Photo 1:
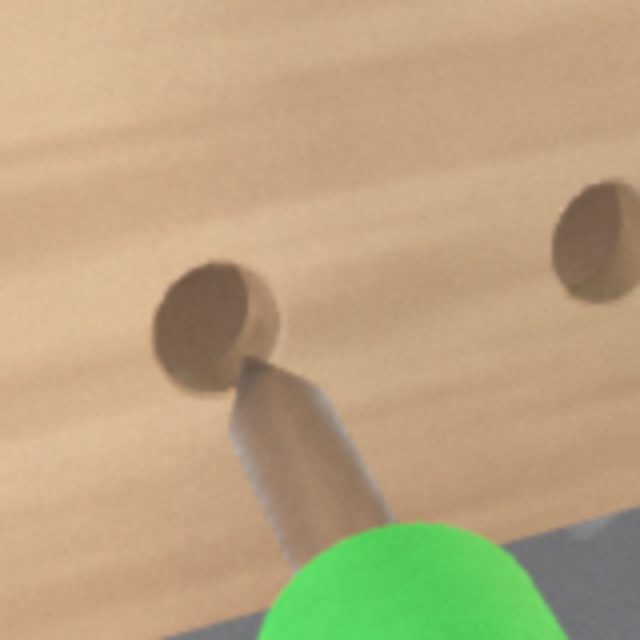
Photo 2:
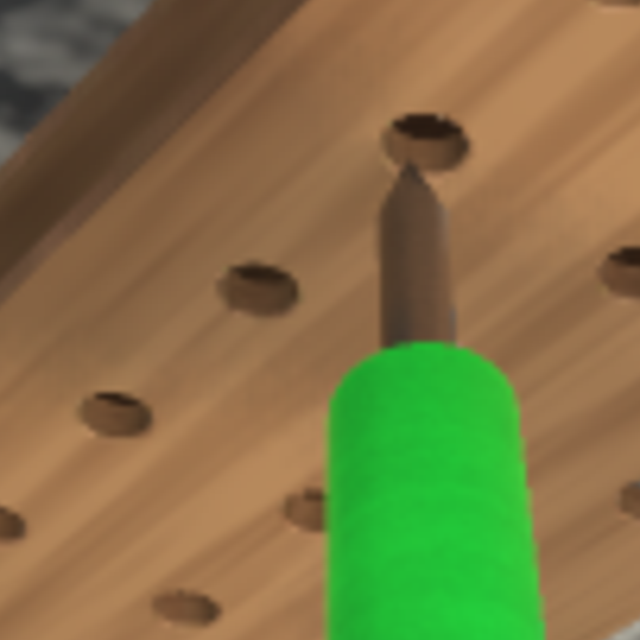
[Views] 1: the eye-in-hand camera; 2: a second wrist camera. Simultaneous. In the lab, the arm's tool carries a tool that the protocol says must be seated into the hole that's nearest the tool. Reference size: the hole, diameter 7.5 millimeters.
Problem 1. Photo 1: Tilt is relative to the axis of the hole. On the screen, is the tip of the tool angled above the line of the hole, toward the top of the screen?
Yes
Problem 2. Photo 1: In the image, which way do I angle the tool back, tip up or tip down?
Tip down
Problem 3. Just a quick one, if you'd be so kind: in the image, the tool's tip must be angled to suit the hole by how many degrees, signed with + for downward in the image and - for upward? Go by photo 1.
+5.0°
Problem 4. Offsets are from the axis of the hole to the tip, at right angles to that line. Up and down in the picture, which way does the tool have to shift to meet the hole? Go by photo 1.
Up
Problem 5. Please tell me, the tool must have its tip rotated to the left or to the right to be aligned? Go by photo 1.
To the left.
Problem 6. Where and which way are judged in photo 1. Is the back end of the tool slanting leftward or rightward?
It slants leftward.
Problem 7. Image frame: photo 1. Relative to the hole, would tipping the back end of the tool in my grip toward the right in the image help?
Yes
